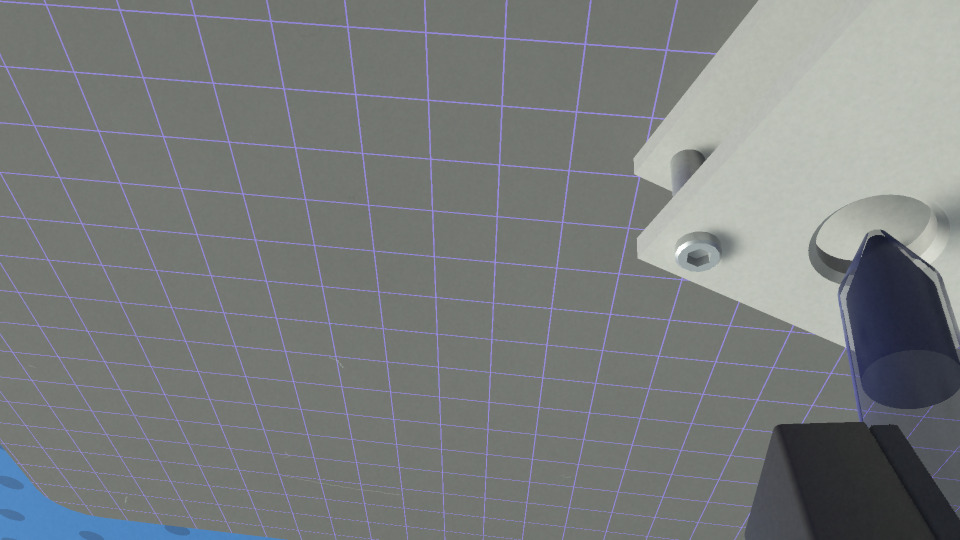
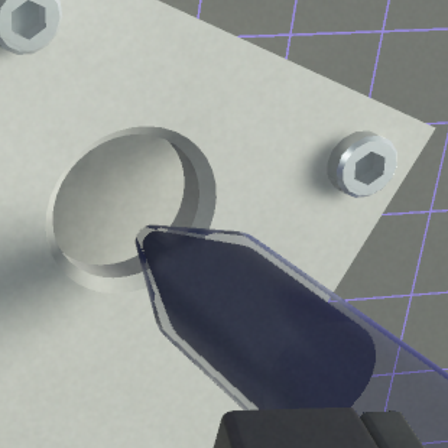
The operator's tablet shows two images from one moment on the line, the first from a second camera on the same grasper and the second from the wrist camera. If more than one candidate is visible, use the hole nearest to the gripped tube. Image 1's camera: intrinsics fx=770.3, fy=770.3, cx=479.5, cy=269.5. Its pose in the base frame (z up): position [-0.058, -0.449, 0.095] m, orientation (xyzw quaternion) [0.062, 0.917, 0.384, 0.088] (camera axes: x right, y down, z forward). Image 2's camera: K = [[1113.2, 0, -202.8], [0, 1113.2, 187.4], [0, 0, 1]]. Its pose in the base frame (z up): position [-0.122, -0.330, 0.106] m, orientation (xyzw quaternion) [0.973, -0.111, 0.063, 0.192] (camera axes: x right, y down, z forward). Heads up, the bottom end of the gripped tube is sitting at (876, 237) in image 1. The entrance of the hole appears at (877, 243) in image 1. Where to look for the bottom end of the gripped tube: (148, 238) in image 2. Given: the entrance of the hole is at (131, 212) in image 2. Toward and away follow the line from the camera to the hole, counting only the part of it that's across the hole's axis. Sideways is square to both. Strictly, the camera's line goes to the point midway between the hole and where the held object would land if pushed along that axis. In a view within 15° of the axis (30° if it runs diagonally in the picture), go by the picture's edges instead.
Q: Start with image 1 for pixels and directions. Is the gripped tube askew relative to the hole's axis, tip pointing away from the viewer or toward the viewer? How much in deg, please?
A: 5 degrees away
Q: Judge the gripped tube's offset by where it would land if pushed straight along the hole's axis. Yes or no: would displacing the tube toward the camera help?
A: No
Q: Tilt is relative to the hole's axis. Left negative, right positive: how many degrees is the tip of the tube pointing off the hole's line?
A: 3°
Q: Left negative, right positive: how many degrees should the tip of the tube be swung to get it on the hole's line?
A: -3°
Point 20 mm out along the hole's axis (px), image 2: (254, 317)
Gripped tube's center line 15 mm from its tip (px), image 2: (254, 324)
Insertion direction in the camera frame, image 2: [-0.17, -0.36, 0.92]
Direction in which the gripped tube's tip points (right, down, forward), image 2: [-0.26, -0.40, 0.88]
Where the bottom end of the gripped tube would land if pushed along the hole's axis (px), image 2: (141, 232)
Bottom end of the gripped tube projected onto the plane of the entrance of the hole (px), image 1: (873, 230)
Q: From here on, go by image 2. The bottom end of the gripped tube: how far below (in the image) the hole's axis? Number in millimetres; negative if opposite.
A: 1
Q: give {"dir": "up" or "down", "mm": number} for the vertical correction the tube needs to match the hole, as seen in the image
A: {"dir": "up", "mm": 1}
